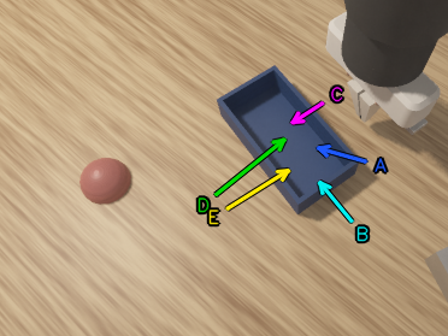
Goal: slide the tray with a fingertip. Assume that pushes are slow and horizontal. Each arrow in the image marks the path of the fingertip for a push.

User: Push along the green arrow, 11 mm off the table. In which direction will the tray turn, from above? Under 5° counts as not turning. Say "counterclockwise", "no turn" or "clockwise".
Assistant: no turn

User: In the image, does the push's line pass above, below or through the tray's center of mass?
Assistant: Through it

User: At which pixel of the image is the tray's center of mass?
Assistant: (285, 139)

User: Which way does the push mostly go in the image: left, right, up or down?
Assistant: right

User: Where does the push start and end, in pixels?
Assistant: From (216, 194) to (284, 140)
